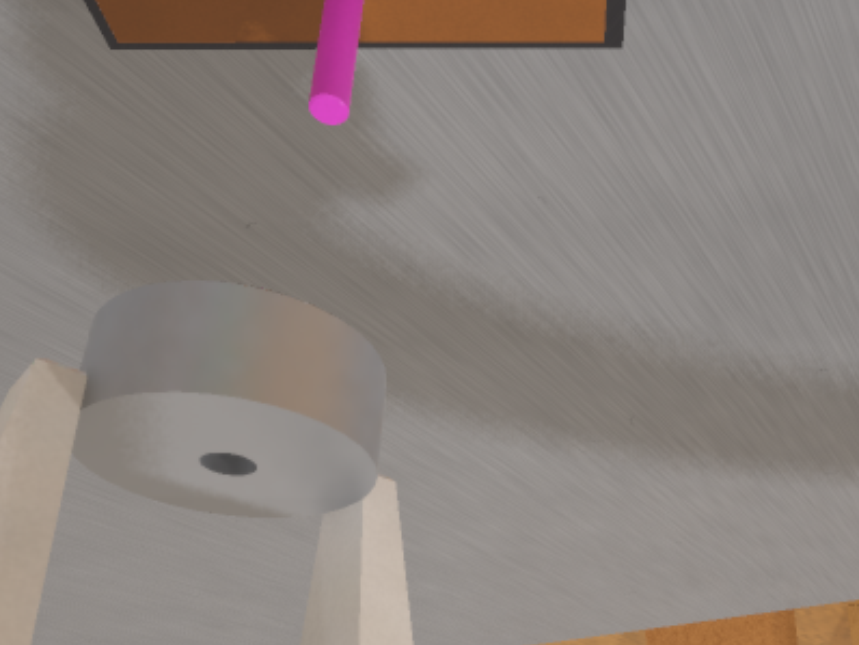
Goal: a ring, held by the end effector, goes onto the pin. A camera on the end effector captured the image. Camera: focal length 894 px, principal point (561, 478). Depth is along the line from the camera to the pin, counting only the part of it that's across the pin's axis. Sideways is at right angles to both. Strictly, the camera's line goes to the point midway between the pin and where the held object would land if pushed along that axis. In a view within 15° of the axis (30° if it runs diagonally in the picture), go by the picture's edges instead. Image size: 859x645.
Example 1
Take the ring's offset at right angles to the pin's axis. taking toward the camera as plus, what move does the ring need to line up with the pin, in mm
+11.8 mm
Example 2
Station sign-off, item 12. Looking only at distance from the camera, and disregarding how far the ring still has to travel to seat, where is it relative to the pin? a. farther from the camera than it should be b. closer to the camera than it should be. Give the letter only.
a
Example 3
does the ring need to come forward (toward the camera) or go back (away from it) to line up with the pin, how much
forward, 11.8 mm
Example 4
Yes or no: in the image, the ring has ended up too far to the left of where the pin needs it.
Yes
